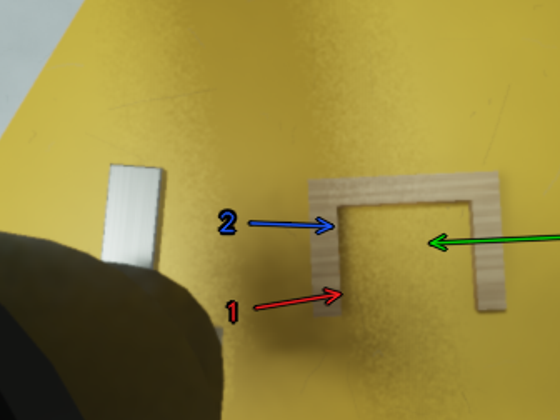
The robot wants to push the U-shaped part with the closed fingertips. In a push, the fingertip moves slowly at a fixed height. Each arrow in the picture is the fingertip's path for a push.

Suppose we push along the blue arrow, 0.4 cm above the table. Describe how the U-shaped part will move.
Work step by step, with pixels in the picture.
The push goes from [250, 223] to [331, 226].
In the picture, it goes mostly right.
The center of mass is at [404, 226].
The push's line passes through the center of mass.
Pushing right, through the center of mass, slides it with almost no turn.
Answer: It slides along with almost no turn.
